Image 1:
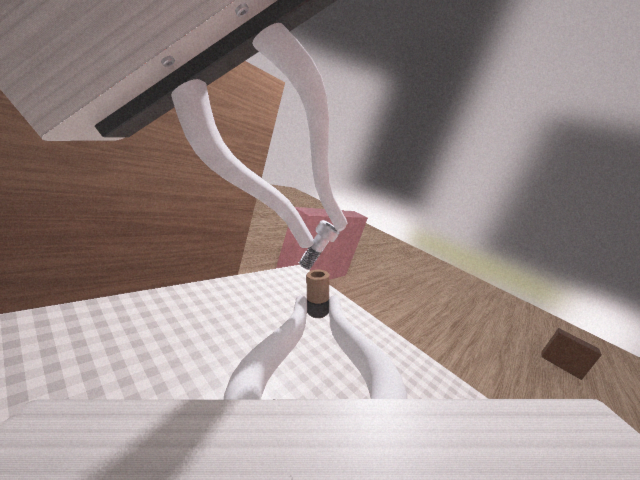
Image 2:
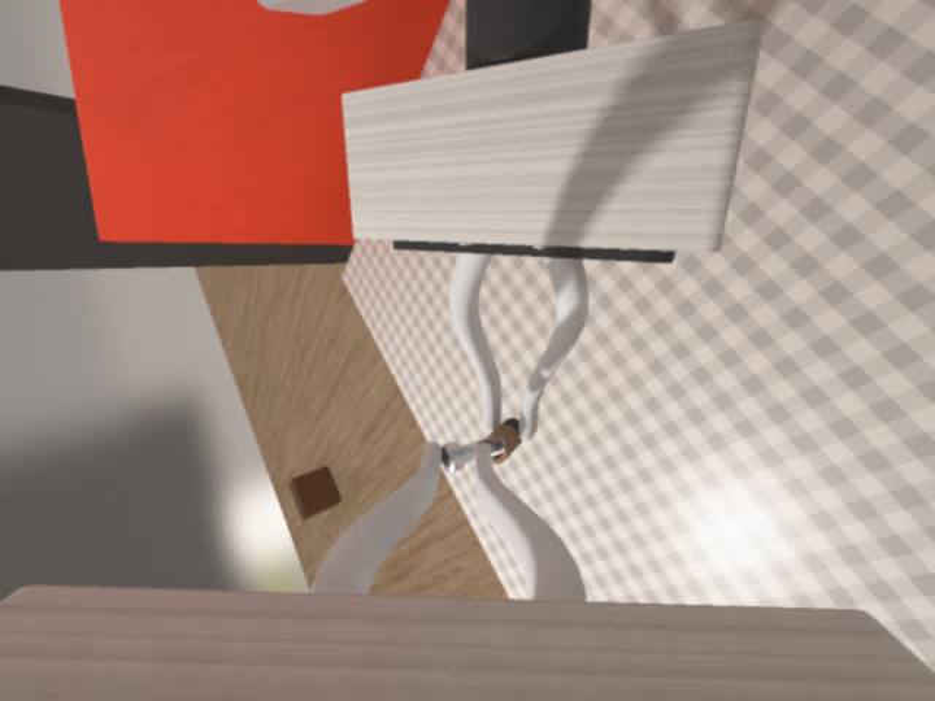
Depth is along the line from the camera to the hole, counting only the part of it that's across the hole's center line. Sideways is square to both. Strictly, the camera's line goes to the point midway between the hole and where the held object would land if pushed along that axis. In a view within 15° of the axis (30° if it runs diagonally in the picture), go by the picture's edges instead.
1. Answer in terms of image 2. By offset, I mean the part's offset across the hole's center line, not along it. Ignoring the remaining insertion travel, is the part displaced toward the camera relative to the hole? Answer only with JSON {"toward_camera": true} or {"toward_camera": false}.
{"toward_camera": true}
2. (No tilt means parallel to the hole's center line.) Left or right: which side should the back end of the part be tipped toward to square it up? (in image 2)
Right
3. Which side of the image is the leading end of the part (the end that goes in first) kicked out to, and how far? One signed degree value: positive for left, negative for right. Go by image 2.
-25.2°
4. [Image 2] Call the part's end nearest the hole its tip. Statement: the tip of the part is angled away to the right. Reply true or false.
true
